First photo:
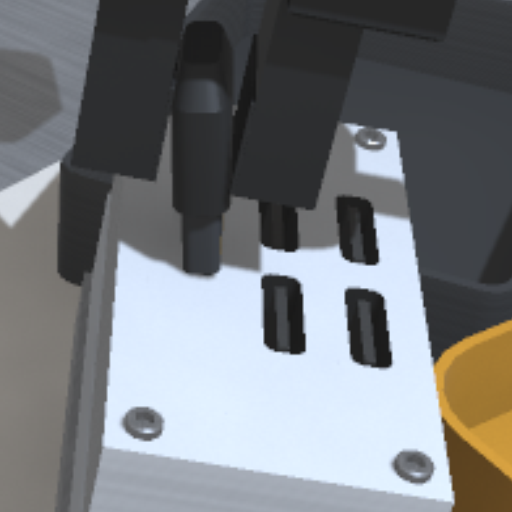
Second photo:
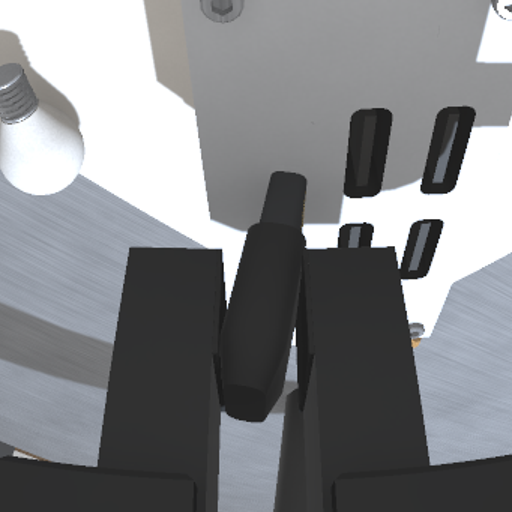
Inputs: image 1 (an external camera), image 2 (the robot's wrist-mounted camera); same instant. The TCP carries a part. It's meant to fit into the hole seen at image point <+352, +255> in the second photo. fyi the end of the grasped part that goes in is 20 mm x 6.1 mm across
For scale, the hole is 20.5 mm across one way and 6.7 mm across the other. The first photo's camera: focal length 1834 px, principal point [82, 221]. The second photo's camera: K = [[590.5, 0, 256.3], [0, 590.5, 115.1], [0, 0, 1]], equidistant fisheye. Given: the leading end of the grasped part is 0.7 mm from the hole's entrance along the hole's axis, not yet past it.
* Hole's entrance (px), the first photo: [283, 313]
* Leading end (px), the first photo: [203, 240]
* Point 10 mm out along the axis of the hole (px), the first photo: [296, 261]
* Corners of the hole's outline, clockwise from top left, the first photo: [261, 271], [301, 278], [306, 356], [263, 349]
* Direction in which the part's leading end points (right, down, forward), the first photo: [0.04, 0.83, 0.55]
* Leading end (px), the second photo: [287, 210]
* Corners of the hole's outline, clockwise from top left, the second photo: [339, 223], [375, 222], [363, 282], [332, 283]
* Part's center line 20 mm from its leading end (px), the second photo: [266, 306]
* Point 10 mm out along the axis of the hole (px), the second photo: [358, 298]
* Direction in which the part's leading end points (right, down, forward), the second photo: [0.19, -0.65, 0.74]
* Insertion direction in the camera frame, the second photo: [0.00, -0.66, 0.76]
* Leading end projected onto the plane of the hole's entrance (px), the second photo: [286, 207]
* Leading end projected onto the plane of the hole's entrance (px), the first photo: [202, 244]
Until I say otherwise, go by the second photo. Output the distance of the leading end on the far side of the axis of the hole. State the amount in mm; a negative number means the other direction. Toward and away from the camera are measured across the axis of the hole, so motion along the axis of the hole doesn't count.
-16.7
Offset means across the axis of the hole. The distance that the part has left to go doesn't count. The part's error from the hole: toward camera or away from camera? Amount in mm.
Toward camera, 16.7 mm.
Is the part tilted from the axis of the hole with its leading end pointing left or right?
Right
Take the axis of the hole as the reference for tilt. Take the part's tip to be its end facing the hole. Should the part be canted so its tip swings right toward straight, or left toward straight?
Left
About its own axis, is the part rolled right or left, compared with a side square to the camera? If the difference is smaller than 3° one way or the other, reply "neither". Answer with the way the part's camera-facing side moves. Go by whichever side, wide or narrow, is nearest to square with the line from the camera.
Left
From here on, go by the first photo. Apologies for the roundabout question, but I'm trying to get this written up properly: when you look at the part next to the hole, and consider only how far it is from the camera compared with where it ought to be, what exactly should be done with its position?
Move it closer to the camera
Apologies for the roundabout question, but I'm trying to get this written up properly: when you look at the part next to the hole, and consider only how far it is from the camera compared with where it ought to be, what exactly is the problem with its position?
It's too far from the camera
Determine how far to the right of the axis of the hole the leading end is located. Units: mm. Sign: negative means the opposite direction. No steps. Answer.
-15.2
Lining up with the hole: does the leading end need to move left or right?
Right
